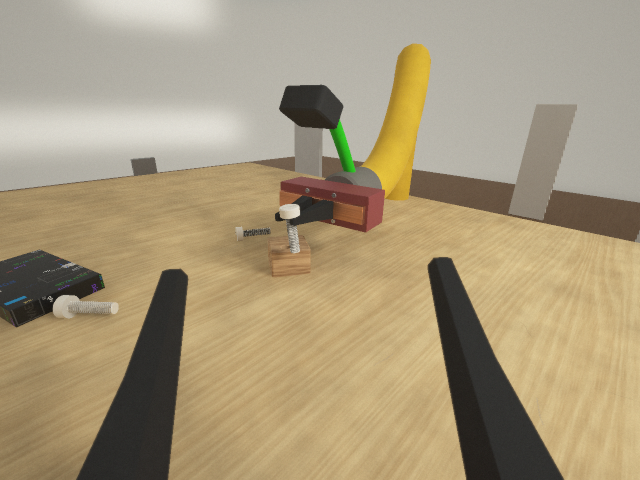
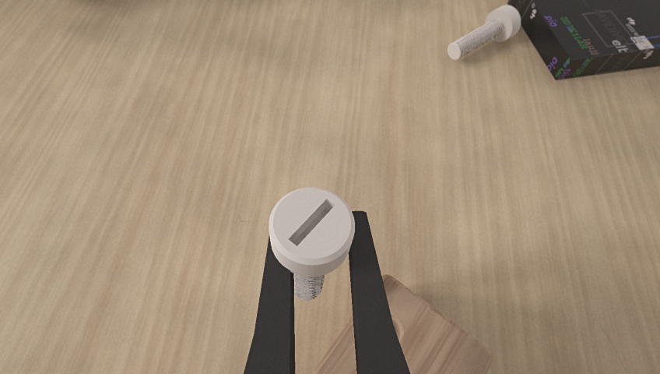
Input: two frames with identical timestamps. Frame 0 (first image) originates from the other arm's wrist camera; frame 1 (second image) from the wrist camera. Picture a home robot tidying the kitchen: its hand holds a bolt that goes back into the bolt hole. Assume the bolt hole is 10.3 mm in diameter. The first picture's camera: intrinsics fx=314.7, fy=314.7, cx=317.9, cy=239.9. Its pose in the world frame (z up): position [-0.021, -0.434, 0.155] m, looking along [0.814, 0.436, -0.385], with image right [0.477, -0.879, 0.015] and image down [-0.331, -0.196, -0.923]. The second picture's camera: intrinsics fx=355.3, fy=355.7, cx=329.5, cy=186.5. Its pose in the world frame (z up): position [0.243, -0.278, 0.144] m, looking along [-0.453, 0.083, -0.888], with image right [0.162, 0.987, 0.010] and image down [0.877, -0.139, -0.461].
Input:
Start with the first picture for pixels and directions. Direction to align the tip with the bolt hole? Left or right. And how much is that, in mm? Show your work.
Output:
Tip at (295, 251), bolt hole at (285, 246)
Gap along the axis ≈ 6.9 mm
Pushed straight in, it lands at (295, 257)
Its miss has a component of 9.2 px right
Scale that way ≈ 0.97 px/mm
Offset = 9.2 / 0.97 = 9.5 mm
Answer: 9.5 mm left
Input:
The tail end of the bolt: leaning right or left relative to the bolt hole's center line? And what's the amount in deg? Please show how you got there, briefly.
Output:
Tip at (295, 251)
30 mm back along its center line: (291, 223)
If it were straight, that would be at (294, 222)
The difference has a component of 3.5 px left
At about 1.06 px/mm, that's 3.5 / 1.06 = 3.3 mm
Its tail end leans asin(3.3 / 30) = 6° that way, so its tip points right
Answer: 6° left
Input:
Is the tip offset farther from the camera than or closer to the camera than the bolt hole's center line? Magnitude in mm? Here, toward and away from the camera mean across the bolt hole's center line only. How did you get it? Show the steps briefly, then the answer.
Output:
Tip at (295, 251), bolt hole at (285, 246)
Gap along the axis ≈ 6.9 mm
Pushed straight in, it lands at (295, 257)
Its miss has a component of 11.0 px closer to the camera
Scale that way ≈ 0.4 px/mm
Offset = 11.0 / 0.4 = 27.5 mm
Answer: 27.5 mm closer
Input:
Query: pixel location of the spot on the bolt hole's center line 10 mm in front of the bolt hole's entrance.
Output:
(285, 238)
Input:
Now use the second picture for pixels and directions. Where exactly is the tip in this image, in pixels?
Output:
(307, 285)
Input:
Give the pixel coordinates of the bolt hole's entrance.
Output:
(385, 332)
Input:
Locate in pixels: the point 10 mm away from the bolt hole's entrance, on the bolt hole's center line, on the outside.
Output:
(389, 329)
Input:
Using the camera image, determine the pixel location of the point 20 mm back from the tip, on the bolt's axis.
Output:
(309, 264)
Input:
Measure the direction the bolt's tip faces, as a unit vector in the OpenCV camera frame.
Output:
[-0.08, 0.54, 0.84]
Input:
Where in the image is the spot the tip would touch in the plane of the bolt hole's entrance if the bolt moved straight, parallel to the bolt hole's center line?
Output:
(308, 290)
